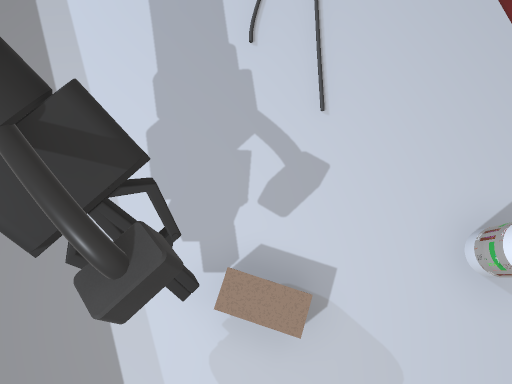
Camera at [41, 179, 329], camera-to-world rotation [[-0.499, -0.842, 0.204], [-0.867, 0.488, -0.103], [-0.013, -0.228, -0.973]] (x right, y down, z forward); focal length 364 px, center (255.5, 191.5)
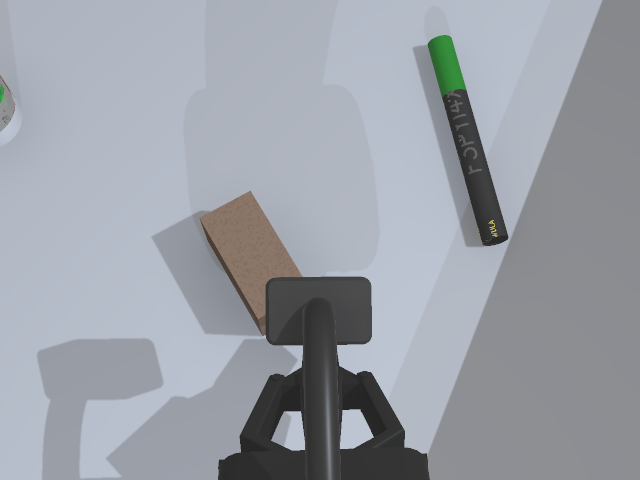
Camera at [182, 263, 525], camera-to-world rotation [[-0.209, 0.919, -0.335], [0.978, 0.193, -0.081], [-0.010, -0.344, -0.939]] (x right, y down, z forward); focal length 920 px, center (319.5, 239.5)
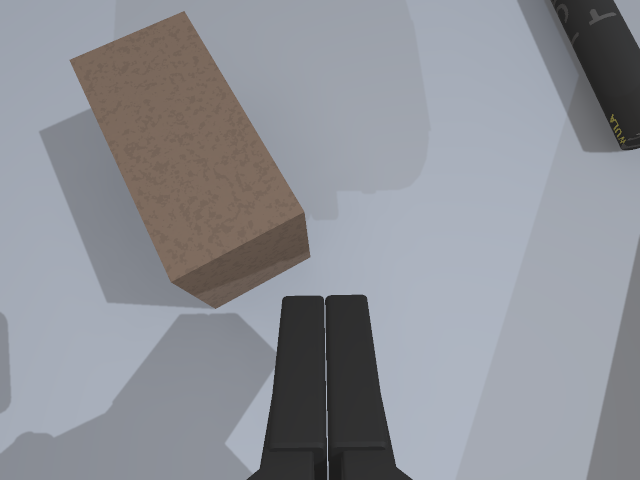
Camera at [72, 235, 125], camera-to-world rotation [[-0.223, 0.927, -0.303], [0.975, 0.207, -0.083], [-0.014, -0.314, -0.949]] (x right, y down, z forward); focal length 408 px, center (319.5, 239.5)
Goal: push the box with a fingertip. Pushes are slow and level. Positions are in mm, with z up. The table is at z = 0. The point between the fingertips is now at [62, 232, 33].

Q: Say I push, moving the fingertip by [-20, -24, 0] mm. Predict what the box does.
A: It slides along with almost no turn.
